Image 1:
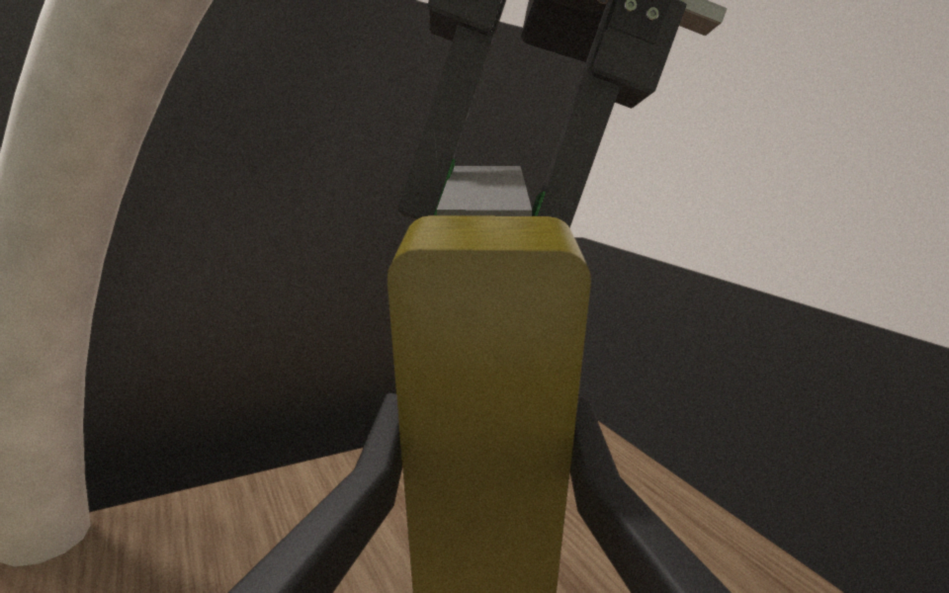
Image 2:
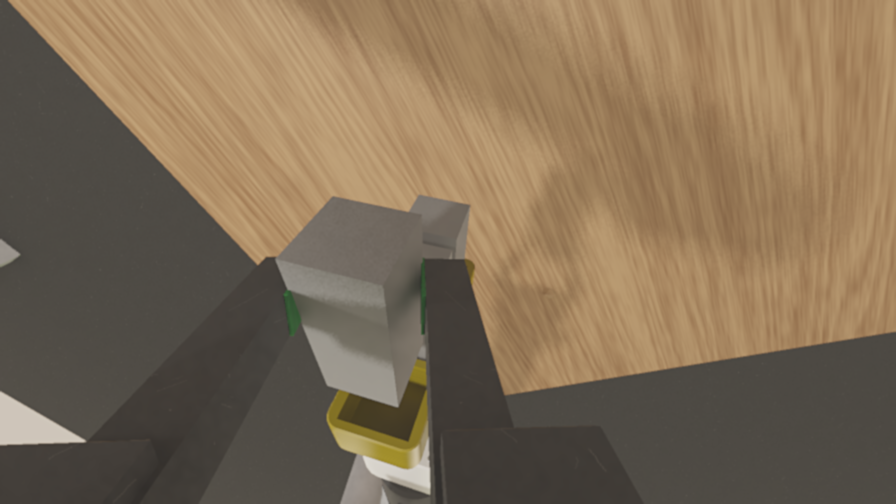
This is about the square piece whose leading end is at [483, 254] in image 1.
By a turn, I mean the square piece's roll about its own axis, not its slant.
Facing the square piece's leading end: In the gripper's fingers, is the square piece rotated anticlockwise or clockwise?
anticlockwise
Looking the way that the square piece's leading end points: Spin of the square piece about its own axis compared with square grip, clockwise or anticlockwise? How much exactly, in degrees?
clockwise, 19 degrees
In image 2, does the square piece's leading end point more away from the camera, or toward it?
away
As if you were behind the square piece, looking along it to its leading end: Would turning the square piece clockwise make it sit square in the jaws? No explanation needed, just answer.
no
